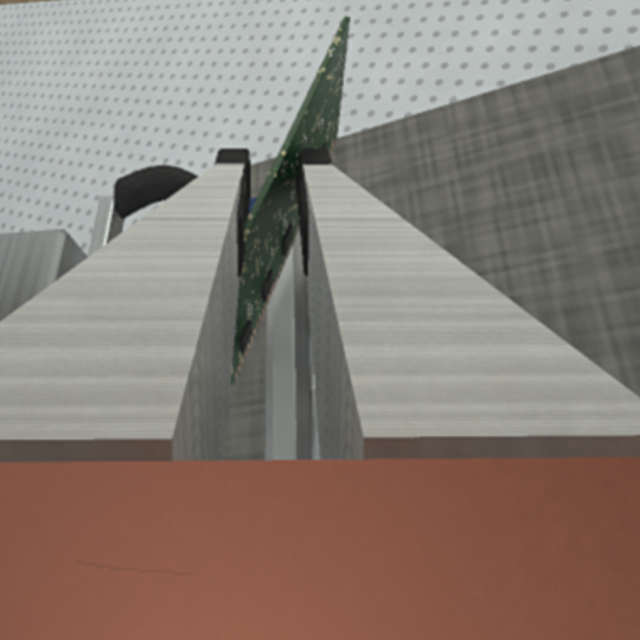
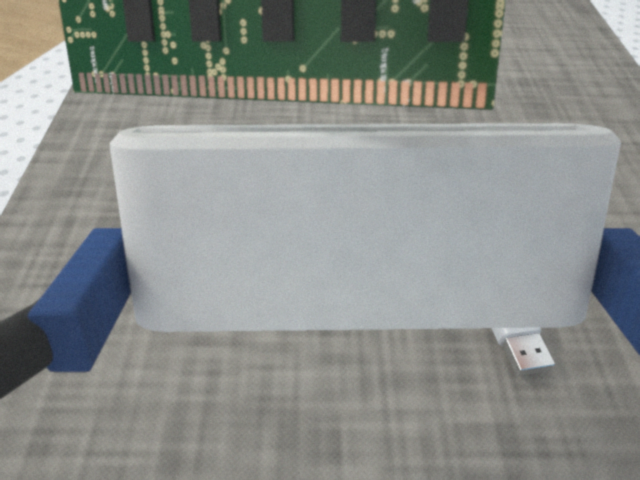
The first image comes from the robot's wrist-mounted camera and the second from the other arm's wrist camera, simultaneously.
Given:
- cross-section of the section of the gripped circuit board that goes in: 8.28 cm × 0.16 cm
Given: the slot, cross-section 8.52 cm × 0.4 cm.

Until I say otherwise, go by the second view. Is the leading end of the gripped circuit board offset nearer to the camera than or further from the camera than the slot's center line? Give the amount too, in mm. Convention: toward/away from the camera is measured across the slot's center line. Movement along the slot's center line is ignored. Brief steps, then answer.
The second view: leading end at (256, 99), slot at (360, 129)
The first view: leading end at (289, 246), slot at (301, 320)
Let g be the gap along the axis, d the offset away from the second view's camera, and s the offset to the right in the second view
s ≈ -19.4 mm
In the second view it looks 5.0 mm out along the axis: 0.99 g + 0.16 d + 0.01 s = 5.0
In the first view it looks -5.0 mm across the axis (right is positive): 1.0 d + 0.09 s = -5.0
Solving: g = 5.8 mm, d = -3.3 mm
=> Nearer, 3.3 mm
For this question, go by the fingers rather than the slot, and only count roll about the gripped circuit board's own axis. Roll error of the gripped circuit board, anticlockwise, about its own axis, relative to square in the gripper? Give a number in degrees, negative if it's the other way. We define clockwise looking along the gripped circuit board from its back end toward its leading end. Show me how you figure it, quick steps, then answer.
Across its leading end, its midline runs from (83, 92) to (480, 109)
Square in the fingers, that would run from (37, 101) to (471, 98)
So it's rolled about 21° clockwise
=> -21
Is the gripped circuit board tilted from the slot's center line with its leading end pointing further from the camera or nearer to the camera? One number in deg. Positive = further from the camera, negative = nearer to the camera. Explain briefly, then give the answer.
Leading end at (256, 99)
10 mm back along its center line: (253, 41)
If it were straight, that would be at (253, 41)
The difference has a component of 0.0 px nearer to the camera
At about 0.56 px/mm, that's 0.0 / 0.56 = 0.0 mm
Its back end leans asin(0.0 / 10) = 0° that way
=> 0
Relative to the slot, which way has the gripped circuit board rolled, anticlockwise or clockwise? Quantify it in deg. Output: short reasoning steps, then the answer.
Across its leading end, its midline runs from (83, 92) to (480, 109)
Matched to the slot, that would run from (37, 101) to (471, 98)
So it's rolled about 21° clockwise
=> Clockwise, 21 degrees
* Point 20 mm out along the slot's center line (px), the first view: (304, 287)
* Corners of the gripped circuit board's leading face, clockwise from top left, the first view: (330, 142), (335, 144), (236, 378), (230, 376)
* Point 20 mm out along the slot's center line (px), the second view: (362, 16)
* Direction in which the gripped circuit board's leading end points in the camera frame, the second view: [0.00, 0.93, 0.36]
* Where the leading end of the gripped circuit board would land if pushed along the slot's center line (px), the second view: (257, 132)
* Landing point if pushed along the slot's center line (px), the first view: (288, 256)
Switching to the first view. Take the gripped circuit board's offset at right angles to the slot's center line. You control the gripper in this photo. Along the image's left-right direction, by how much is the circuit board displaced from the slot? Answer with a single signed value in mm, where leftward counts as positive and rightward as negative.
+4.5 mm
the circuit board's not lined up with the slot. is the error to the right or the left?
to the left
